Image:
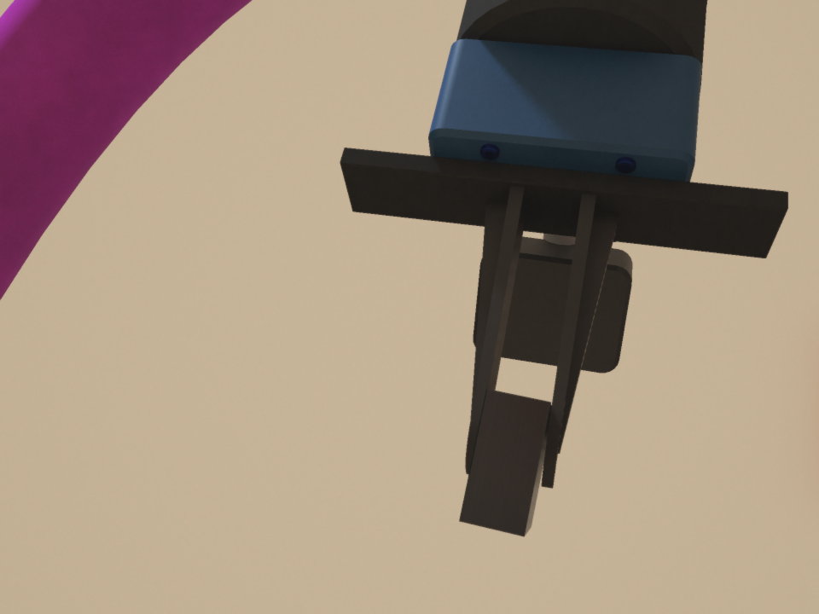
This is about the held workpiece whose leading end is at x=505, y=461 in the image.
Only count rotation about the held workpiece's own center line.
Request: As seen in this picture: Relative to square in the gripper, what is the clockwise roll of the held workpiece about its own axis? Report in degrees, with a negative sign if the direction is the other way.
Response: 3.3

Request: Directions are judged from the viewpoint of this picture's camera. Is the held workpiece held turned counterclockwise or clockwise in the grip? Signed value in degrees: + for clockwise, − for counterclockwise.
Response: 3.3

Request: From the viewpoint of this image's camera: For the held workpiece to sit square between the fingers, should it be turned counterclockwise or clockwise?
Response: counterclockwise

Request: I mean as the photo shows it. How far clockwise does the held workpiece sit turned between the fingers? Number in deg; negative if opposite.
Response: 3.3
